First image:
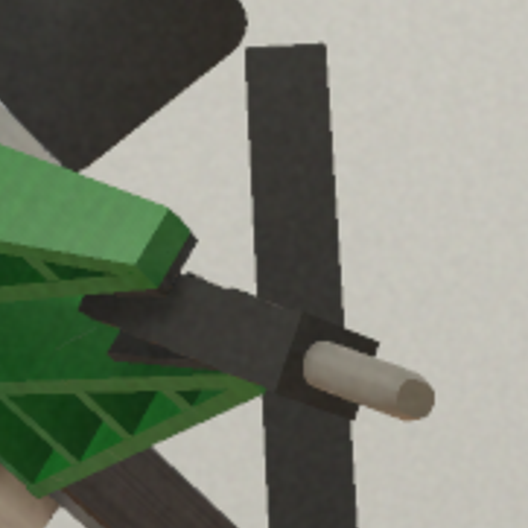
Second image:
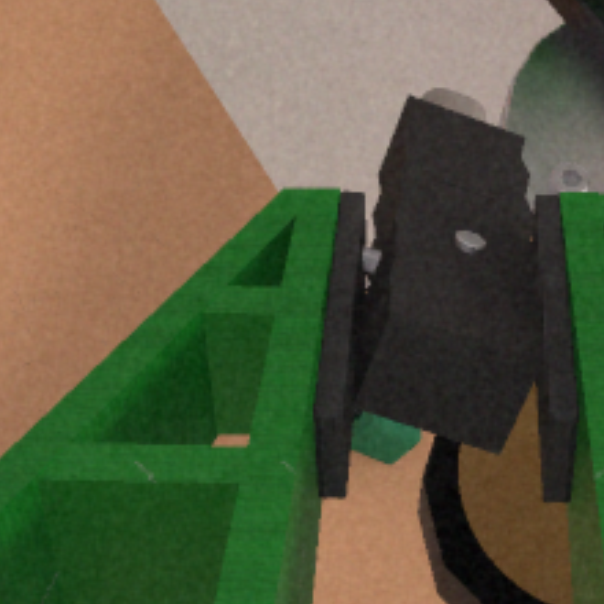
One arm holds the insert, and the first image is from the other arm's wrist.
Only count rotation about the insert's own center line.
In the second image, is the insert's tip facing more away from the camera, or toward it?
Away
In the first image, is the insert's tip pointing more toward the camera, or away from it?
Toward
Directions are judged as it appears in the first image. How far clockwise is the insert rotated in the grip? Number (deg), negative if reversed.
-20
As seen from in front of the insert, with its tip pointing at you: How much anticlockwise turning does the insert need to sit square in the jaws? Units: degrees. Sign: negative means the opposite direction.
-20
